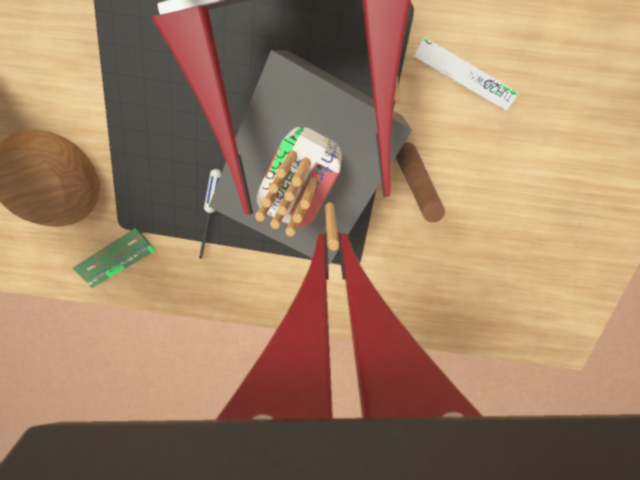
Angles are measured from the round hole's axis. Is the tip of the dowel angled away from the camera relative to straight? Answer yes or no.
yes
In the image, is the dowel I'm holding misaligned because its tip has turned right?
No
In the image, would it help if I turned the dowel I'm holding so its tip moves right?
Yes
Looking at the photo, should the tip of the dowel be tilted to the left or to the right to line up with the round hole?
To the right.
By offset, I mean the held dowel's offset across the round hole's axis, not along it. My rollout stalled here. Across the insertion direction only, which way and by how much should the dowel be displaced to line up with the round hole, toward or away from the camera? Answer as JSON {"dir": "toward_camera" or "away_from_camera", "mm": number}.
{"dir": "toward_camera", "mm": 18}
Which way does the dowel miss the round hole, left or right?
right
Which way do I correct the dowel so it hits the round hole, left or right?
left
